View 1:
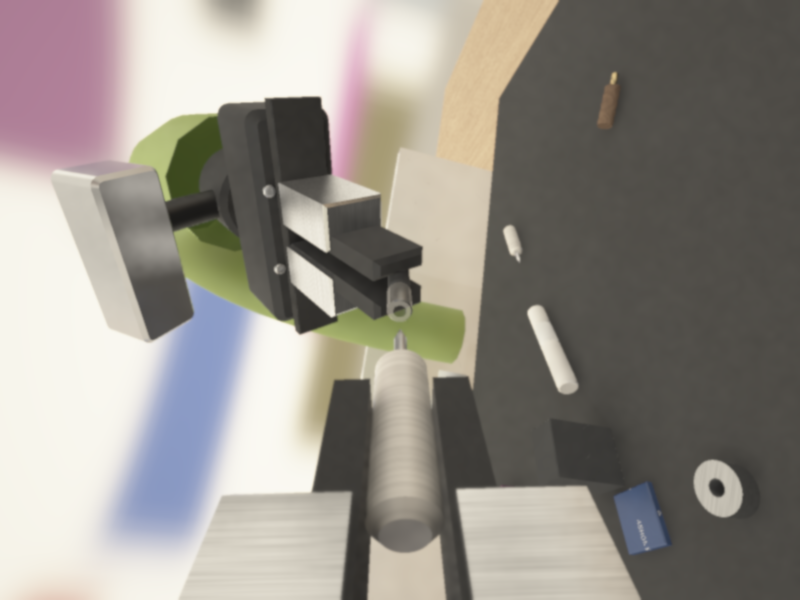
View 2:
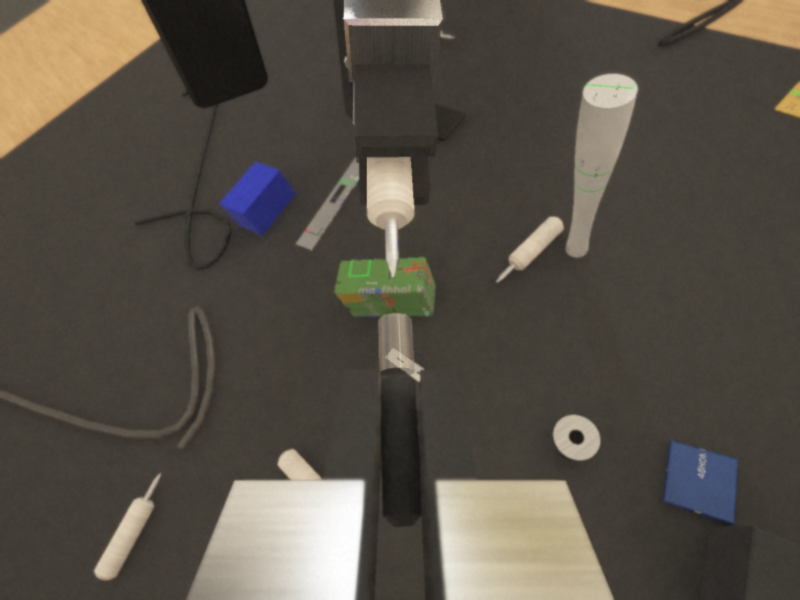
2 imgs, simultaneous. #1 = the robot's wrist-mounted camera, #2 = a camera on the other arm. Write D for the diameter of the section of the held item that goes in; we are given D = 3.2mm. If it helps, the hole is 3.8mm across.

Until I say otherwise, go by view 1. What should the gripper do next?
It's lined up and straight, so push it straight in.
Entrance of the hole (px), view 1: (399, 311)
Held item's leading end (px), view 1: (400, 330)
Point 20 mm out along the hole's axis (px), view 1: (400, 351)
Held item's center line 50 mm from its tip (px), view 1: (404, 496)
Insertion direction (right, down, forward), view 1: [-0.01, -0.45, 0.89]
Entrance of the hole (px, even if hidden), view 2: (394, 318)
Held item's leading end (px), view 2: (393, 277)
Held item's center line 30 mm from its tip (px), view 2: (389, 176)
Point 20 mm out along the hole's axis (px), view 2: (391, 241)
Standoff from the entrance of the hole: 10 mm
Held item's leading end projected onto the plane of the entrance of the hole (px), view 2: (394, 318)
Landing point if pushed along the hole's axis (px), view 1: (399, 311)
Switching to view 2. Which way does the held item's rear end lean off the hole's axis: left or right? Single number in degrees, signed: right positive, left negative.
0
